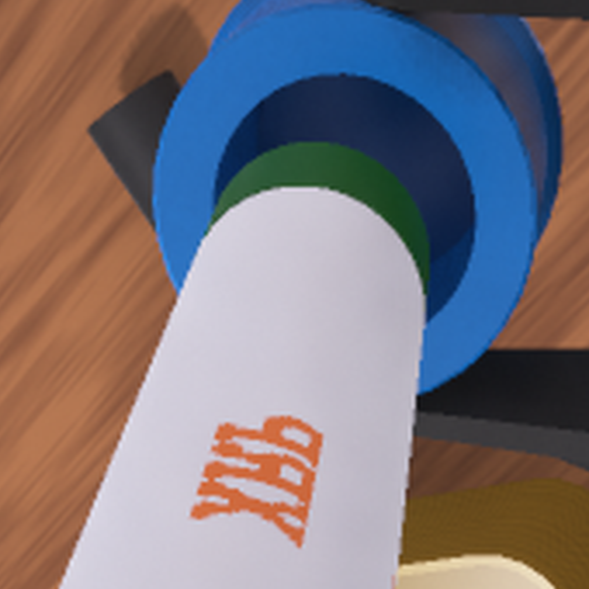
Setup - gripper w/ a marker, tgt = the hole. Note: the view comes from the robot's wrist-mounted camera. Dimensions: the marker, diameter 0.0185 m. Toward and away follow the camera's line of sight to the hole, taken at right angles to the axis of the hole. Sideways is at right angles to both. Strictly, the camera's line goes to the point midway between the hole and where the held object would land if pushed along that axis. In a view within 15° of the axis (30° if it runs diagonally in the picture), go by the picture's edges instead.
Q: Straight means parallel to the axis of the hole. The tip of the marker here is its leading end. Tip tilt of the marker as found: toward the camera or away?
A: As found, the tip is tilted 1.5° toward the camera.
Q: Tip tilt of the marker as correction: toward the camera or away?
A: As correction, the tip should be tilted 1.5° away from the camera.
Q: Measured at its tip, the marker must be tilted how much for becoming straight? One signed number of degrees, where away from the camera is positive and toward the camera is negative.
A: +1.5°
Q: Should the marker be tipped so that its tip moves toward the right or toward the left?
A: Its tip should move toward the right.
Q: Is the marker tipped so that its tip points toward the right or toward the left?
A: Its tip points toward the left.
